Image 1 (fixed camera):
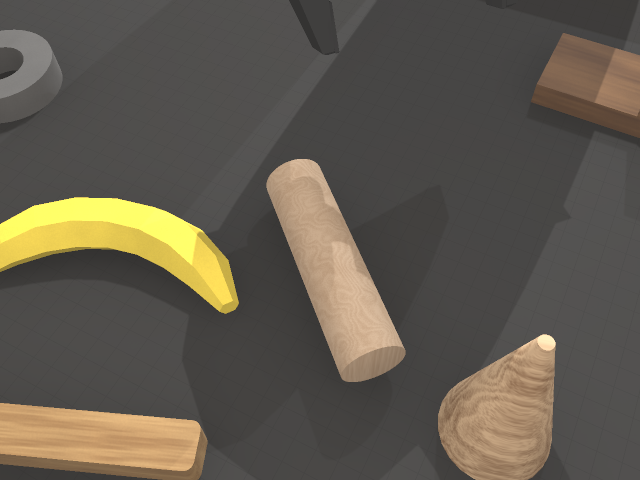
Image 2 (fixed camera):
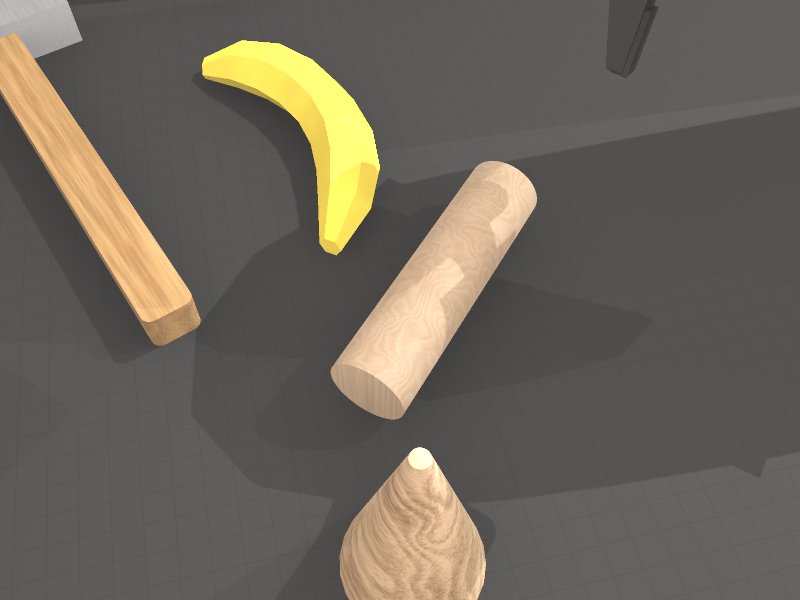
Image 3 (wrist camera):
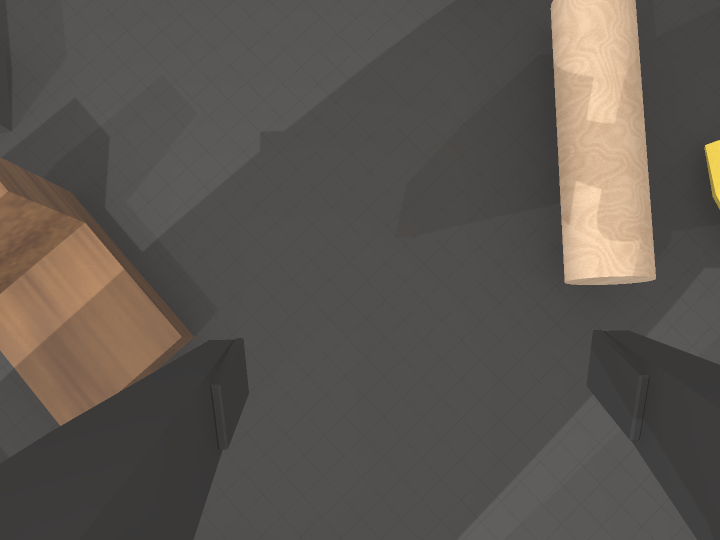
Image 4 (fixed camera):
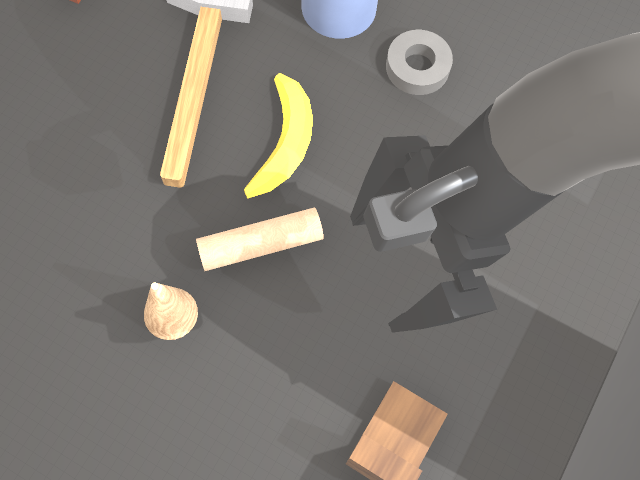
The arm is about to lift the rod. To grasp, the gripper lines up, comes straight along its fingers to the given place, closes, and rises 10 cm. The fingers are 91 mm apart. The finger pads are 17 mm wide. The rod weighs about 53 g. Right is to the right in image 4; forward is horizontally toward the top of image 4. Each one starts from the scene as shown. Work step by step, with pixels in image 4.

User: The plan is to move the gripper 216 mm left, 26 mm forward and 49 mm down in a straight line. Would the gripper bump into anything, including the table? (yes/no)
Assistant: Path of the gripper's tip: (377, 272) to (137, 260)
Height above the table: 74 mm to 25 mm
After 186 mm, a finger hits the cone at (179, 309).
Answer: yes

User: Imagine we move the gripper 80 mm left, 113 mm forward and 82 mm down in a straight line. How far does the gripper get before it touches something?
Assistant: Path of the gripper's tip: (377, 272) to (287, 189)
Height above the table: 74 mm to -8 mm
After 110 mm, a finger hits the banana at (288, 163).
Answer: About 110 mm

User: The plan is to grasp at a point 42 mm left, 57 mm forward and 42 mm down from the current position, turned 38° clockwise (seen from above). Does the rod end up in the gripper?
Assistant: Open fingertips: (310, 271) and (343, 186)
Their height above the table: 32 mm
Way in: clear.
Between the pads: nothing. They close 4 mm short of it.
Answer: No.
